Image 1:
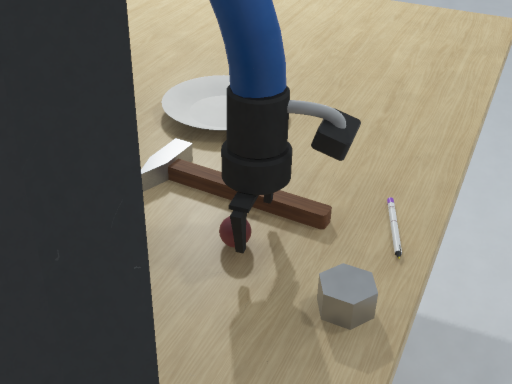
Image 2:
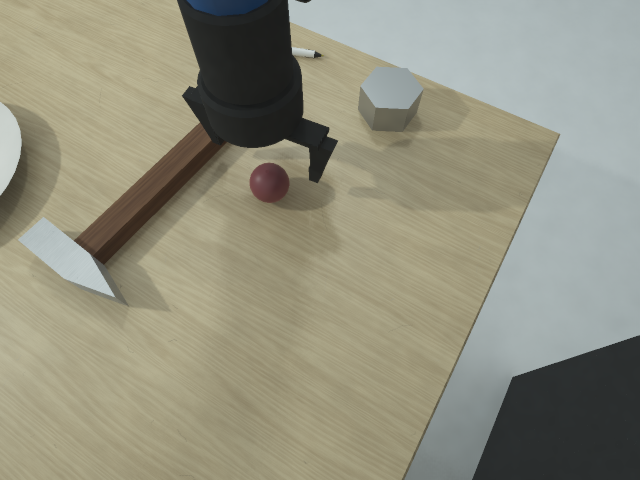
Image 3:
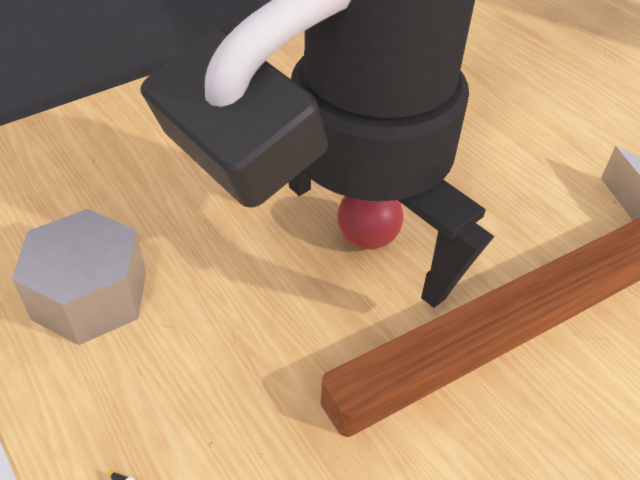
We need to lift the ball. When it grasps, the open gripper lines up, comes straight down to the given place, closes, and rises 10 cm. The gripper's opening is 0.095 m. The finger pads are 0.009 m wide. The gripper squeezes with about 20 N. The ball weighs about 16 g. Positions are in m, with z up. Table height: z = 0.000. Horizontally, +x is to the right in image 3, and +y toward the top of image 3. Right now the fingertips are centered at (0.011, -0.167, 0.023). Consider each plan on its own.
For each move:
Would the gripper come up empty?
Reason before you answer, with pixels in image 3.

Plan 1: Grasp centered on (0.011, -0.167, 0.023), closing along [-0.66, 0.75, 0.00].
Open fingertips: (305, 193) and (426, 294)
Their height above the table: 0.023 m
Way in: clear.
The fingers overlap it by 0.006 m from their tips.
They only catch its edge, so the first finger pushes it aside.
Answer: Yes.

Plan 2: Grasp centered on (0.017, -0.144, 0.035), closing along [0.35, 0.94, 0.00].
Open fingertips: (343, 254) and (396, 143)
Their height above the table: 0.035 m
Way in: clear.
The fingers overlap it by 0.002 m from their tips.
They meet a corner or a slope.
That's too steep for friction to hold.
Answer: Yes.

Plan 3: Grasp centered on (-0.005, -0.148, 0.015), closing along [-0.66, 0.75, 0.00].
Open fingertips: (278, 180) and (390, 274)
Their height above the table: 0.015 m
Way in: clear.
The fingers overlap it by 0.015 m from their tips.
They only catch its edge, so the first finger pushes it aside.
Answer: Yes.

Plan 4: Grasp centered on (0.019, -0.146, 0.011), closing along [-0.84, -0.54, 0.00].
Open fingertips: (300, 259) and (435, 197)
Their height above the table: 0.011 m
Way in: clear.
The fingers overlap it by 0.026 m from their tips.
Width at the pads: 0.037 m
Once gripped, the pads press on it head-on.
Weight: about 16 g
Center of mass: (370, 216), 0.002 m horizontally from the middle of where it's gripped
The pads can hold that.
Answer: No.

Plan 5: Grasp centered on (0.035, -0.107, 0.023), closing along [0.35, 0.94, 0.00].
Open fingertips: (372, 219) and (417, 121)
Their height above the table: 0.023 m
Way in: a finger hits the ball at (368, 203).
Answer: Yes.

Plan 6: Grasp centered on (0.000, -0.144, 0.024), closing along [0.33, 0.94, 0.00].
Open fingertips: (310, 269) and (363, 157)
Their height above the table: 0.024 m
Way in: clear.
The fingers overlap it by 0.009 m from their tips.
They meet a corner or a slope.
That's too steep for friction to hold.
Answer: Yes.

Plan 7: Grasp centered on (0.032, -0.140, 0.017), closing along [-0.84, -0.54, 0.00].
Open fingertips: (324, 244) and (457, 183)
Their height above the table: 0.017 m
Way in: clear.
The fingers overlap it by 0.020 m from their tips.
Width at the pads: 0.036 m
Once gripped, the pads press on it about 5° from head-on.
Weight: about 16 g
Center of mass: (370, 216), 0.004 m horizontally from the middle of where it's gripped
The pads can hold that.
Answer: No.
